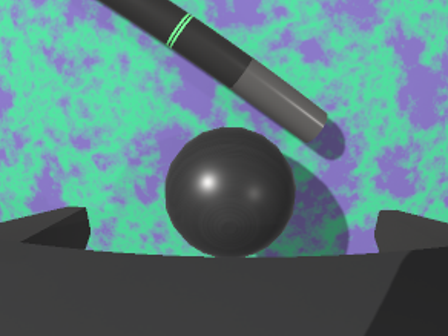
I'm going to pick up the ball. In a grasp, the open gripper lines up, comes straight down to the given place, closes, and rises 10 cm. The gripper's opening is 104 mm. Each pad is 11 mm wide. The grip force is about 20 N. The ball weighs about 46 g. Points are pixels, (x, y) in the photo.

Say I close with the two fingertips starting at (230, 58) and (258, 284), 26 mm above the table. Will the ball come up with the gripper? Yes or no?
Yes
